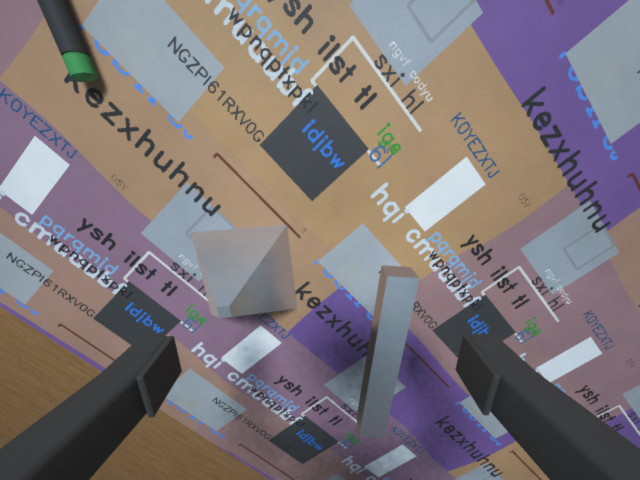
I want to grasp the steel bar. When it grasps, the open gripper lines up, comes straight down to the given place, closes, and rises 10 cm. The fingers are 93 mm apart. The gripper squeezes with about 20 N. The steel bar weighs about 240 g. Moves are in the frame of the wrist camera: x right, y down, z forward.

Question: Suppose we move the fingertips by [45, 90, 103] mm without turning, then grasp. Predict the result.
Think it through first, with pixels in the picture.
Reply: Open fingertips: [316, 415] and [445, 415]
Their height above the table: 4 mm
Way in: clear.
The fingers overlap it by 10 mm from their tips.
Width at the pads: 17 mm
Once gripped, the pads press on it head-on.
Weight: about 240 g
Center of mass: [382, 359], 54 mm horizontally from the middle of where it's gripped
The pads can hold that.
Answer: It's held firmly, and lifts cleanly.

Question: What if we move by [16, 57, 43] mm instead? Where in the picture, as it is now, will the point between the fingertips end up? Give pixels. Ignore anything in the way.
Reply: [351, 429]

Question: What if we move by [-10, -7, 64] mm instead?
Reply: [301, 293]
